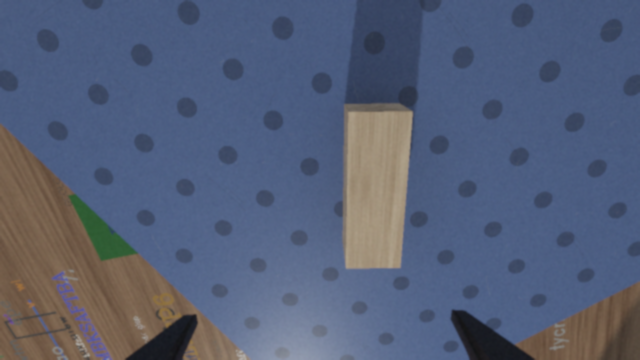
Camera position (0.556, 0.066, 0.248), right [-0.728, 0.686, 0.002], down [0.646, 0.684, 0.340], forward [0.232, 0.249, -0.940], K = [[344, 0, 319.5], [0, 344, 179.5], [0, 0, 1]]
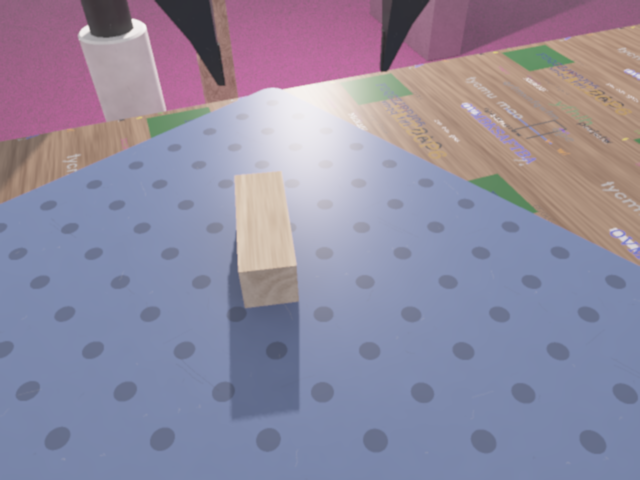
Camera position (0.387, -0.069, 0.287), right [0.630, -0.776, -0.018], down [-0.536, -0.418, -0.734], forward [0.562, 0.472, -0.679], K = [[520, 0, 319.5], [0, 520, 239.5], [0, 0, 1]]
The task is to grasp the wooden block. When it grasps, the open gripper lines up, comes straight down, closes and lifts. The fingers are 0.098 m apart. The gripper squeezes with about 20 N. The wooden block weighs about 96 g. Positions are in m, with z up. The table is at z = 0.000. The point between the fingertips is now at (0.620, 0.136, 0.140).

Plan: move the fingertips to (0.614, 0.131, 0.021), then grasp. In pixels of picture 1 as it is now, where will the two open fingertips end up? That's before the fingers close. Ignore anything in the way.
(253, 188) and (392, 185)

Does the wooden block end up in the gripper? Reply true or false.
false
